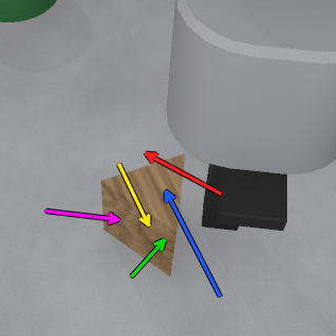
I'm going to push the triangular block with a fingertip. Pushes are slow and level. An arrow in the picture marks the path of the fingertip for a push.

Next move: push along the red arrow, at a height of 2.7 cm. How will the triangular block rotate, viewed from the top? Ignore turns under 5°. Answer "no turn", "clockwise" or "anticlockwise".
anticlockwise

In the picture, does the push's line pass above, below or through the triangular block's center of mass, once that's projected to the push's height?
Above it

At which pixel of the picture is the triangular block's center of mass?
(152, 213)

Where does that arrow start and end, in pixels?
From (220, 193) to (146, 154)
